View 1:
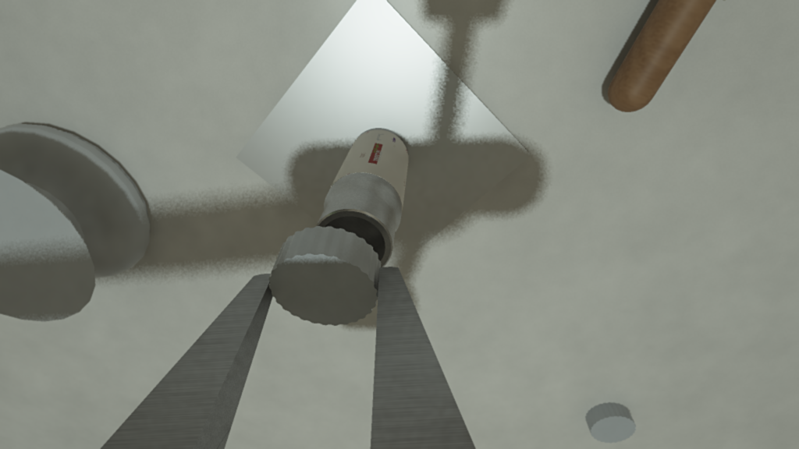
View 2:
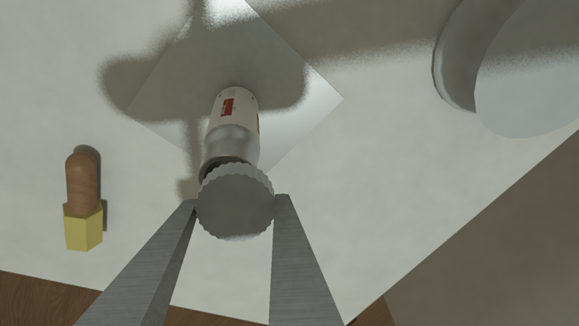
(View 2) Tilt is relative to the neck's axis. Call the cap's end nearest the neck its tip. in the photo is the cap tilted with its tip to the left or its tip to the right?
right

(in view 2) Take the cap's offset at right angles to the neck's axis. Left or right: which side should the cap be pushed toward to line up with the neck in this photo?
left

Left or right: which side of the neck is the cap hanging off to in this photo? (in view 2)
right

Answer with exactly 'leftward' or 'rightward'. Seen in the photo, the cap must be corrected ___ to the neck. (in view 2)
leftward

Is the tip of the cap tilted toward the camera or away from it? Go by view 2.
away

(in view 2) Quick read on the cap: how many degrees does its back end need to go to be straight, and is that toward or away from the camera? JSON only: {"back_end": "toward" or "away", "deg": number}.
{"back_end": "away", "deg": 11}

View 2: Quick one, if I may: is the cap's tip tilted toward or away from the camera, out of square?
Away
